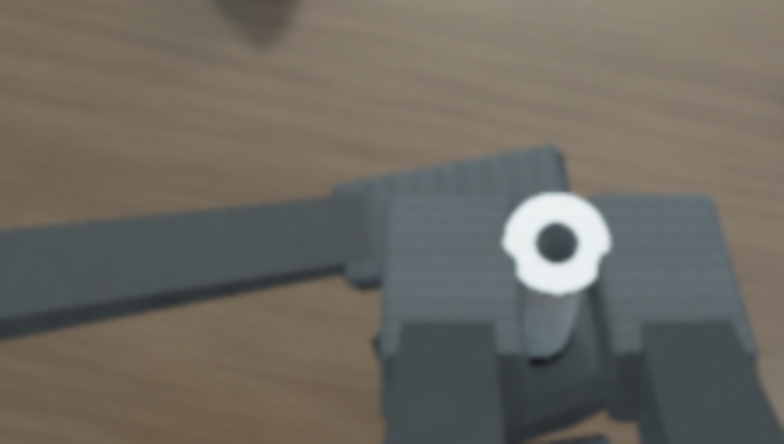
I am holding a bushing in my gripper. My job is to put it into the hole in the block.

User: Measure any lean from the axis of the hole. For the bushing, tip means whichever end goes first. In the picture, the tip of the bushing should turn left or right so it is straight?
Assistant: left
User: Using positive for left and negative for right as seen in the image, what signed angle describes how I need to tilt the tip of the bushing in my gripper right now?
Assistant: 12°
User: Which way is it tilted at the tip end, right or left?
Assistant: right
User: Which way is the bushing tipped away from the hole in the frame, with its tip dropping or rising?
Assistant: dropping
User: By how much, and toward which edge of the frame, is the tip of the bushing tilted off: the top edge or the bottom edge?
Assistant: 3° toward the bottom edge
